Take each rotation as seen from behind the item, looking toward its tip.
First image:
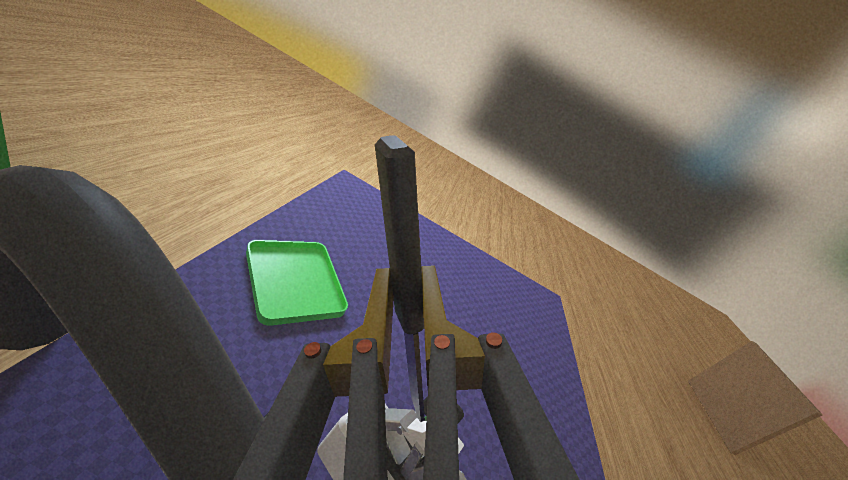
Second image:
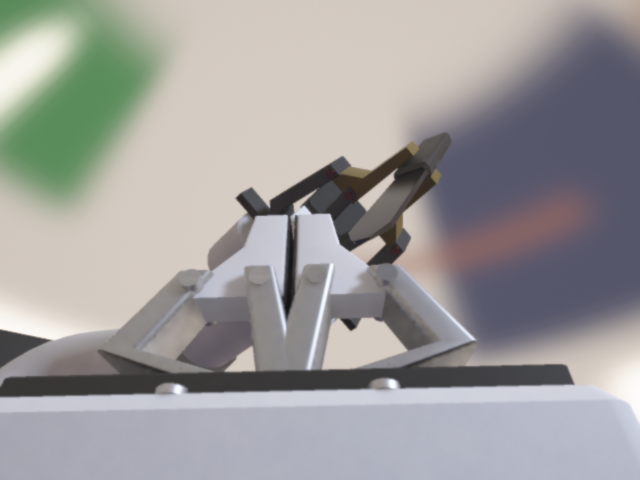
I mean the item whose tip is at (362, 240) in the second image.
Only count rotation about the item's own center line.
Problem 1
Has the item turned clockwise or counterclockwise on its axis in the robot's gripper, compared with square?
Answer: counterclockwise

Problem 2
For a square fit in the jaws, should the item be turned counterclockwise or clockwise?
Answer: clockwise

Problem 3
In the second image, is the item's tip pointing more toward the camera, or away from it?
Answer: toward
